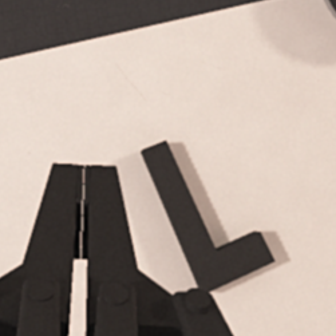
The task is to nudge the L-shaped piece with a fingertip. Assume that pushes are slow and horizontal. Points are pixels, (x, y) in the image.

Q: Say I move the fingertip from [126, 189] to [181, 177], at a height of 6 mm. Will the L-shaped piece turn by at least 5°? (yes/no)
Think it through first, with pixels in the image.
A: In the image, it goes mostly right.
The center of mass is at [197, 222].
The push's line passes above the center of mass.
Pushing right, above the center of mass, turns it clockwise.
Answer: yes
